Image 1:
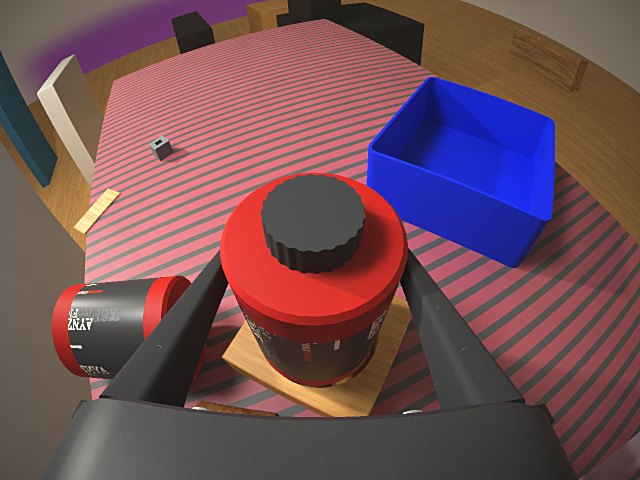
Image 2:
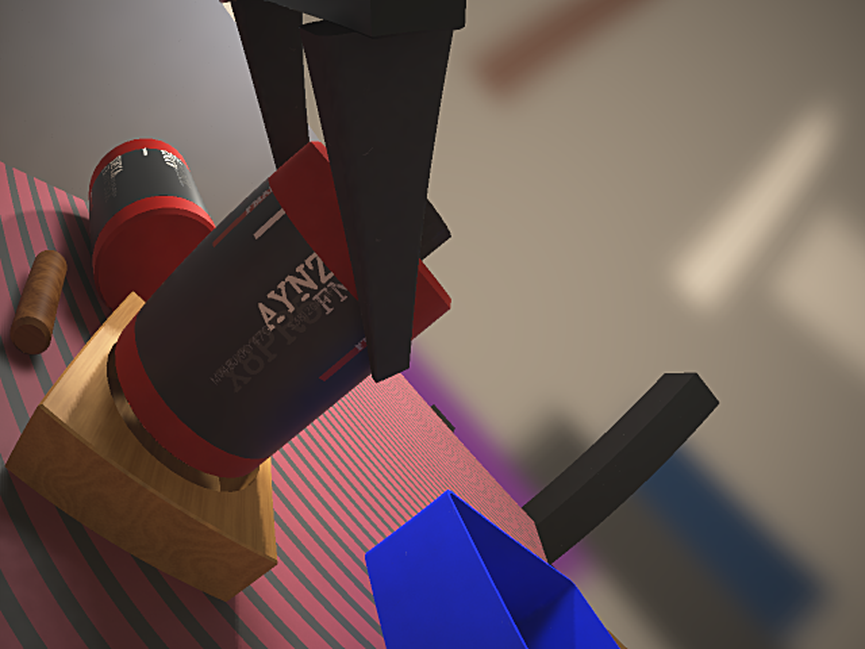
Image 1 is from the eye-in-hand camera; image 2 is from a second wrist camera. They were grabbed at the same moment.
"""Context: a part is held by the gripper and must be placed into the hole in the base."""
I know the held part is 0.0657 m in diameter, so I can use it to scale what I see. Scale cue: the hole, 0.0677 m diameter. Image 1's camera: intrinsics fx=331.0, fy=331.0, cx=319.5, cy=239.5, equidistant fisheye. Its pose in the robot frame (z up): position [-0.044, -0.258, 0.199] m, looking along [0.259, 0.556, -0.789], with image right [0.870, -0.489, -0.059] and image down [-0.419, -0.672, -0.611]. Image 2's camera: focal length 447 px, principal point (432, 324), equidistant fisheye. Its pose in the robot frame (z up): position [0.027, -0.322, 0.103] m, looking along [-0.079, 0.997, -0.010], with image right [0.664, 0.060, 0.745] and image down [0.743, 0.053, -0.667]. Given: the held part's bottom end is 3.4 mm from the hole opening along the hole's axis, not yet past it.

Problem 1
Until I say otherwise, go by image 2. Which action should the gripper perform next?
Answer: Tilt the part's upper end 3° away from the camera, pivoting on its bottom. Shift the part 1.8 mm down in the image and 0.9 mm toward the camera. Then push it straight in.
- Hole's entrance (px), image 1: (319, 331)
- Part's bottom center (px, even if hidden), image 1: (316, 330)
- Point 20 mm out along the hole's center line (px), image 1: (317, 316)
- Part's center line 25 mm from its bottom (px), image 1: (315, 312)
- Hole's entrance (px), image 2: (187, 408)
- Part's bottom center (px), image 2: (190, 397)
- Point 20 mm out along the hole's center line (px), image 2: (222, 371)
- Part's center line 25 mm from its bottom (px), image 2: (236, 352)
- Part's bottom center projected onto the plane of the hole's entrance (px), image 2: (185, 403)
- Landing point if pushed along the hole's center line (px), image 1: (316, 332)
